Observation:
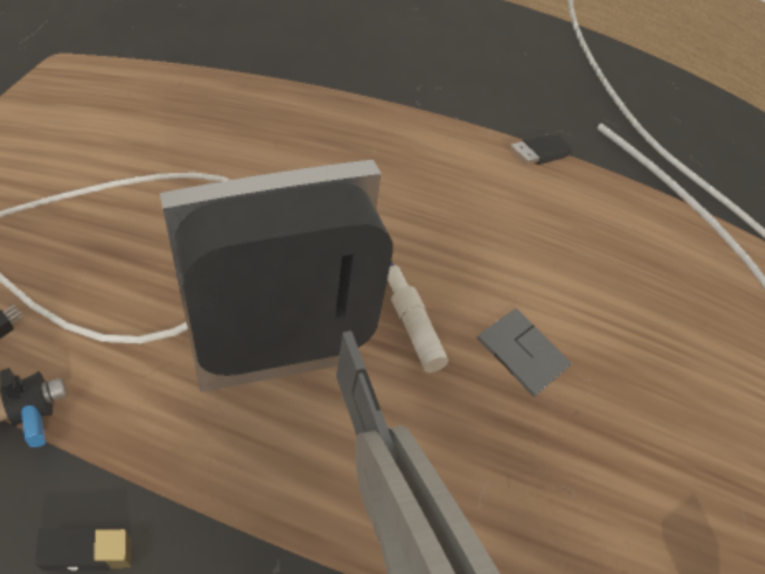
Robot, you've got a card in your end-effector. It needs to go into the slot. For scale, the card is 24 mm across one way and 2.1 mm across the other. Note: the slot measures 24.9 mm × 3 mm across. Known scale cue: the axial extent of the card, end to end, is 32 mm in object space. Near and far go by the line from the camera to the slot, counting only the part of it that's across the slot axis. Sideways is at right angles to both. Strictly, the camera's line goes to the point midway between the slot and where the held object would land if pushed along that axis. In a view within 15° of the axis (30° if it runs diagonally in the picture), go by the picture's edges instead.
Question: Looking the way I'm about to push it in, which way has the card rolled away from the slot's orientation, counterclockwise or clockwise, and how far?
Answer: Counterclockwise, 3°.

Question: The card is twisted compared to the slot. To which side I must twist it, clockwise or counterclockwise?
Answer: Clockwise

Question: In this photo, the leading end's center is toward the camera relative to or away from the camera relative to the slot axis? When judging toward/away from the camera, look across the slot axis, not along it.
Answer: away

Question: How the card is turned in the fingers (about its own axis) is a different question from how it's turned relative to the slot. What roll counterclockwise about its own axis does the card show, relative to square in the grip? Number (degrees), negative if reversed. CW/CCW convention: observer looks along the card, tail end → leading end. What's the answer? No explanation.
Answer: 3

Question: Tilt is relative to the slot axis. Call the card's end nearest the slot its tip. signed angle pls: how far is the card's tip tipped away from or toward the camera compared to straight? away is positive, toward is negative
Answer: -8°

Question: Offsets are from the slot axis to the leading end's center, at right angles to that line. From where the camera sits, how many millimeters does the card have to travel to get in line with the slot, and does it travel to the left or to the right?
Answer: 6 mm, to the right

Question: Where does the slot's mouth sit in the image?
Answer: (343, 288)

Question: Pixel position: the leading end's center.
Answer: (342, 354)

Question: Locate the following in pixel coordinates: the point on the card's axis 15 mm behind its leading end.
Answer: (362, 408)

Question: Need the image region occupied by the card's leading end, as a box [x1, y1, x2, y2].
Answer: [335, 330, 351, 375]

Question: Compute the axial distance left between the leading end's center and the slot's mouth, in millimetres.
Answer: 16

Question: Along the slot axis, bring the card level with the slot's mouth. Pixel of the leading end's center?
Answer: (324, 304)

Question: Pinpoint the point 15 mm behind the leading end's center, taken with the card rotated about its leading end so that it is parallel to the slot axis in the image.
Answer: (360, 406)
